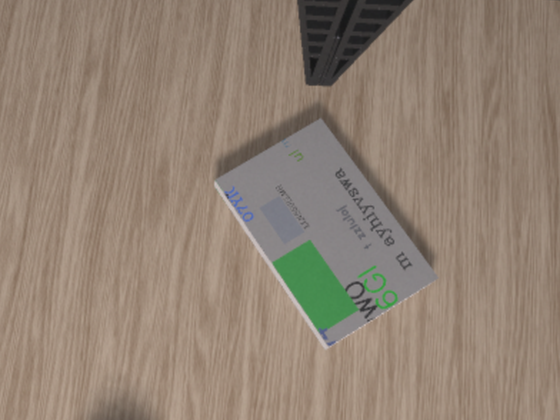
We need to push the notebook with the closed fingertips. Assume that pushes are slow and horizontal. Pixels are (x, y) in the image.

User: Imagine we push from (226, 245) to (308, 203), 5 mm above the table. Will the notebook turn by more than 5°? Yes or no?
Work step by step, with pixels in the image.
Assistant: In the image, it goes mostly right.
The center of mass is at (322, 230).
The push's line passes above the center of mass.
Pushing right, above the center of mass, turns it clockwise.
Answer: Yes
